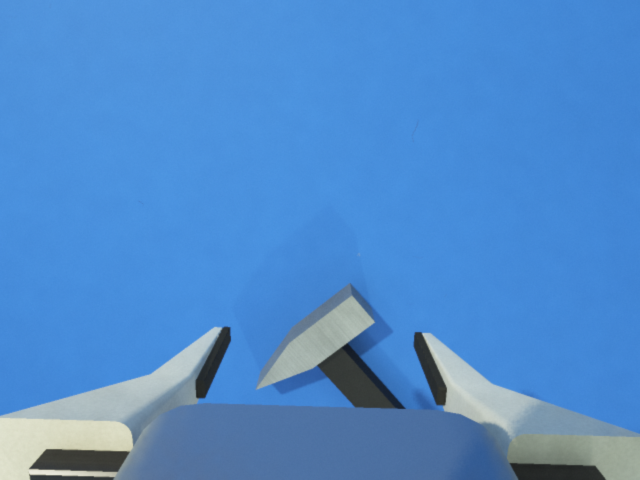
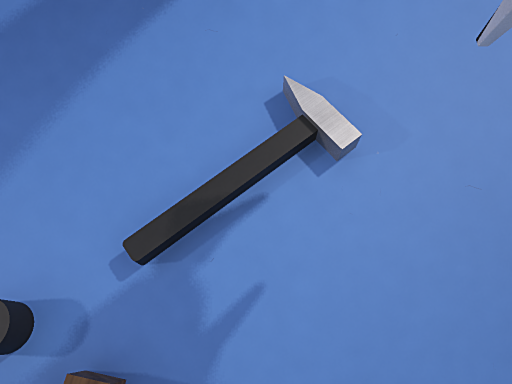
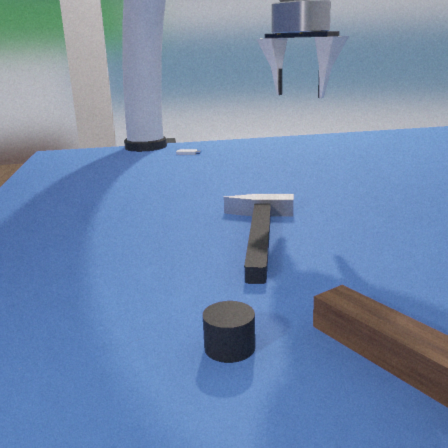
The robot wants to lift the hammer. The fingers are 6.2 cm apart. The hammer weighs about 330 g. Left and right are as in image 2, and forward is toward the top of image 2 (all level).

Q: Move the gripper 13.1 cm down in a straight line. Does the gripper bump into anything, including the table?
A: No.
